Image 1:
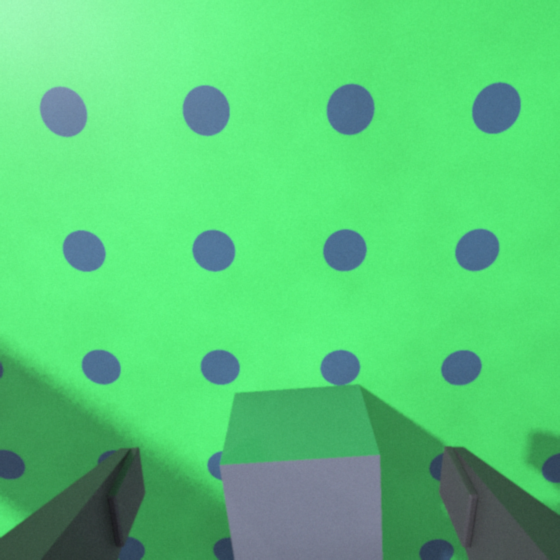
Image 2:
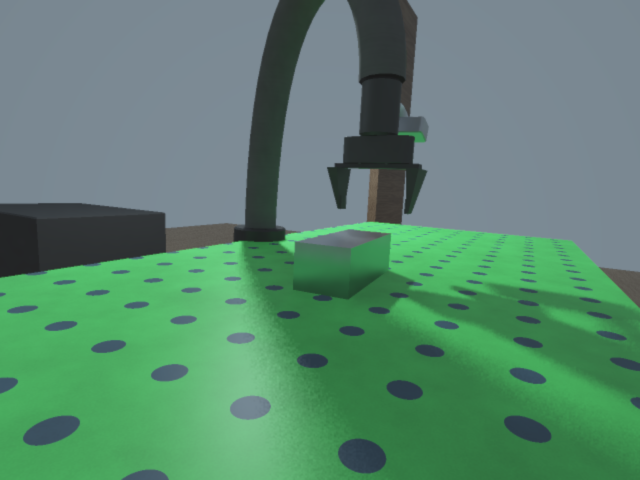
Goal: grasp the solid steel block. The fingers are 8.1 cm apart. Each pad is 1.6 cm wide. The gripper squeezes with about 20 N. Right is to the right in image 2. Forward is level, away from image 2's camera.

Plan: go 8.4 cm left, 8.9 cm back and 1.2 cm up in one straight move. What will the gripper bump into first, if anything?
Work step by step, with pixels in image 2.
Path of the gripper's tip: [373, 211] to [302, 200]
Height above the table: 6.7 cm to 8.0 cm
Nothing is in the way.
Answer: Nothing
